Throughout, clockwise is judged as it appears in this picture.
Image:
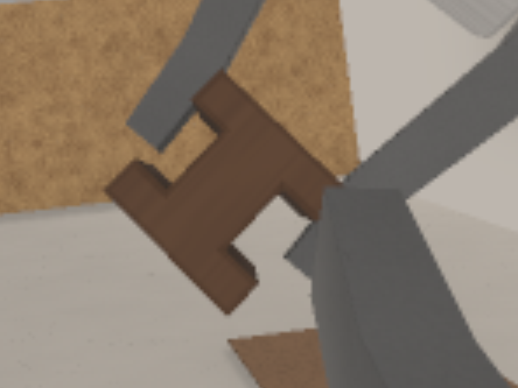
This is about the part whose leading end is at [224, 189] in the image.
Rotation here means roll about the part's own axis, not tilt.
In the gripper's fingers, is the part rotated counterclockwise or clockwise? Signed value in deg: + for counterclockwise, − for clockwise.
-5

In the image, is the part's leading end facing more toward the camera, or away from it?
Toward
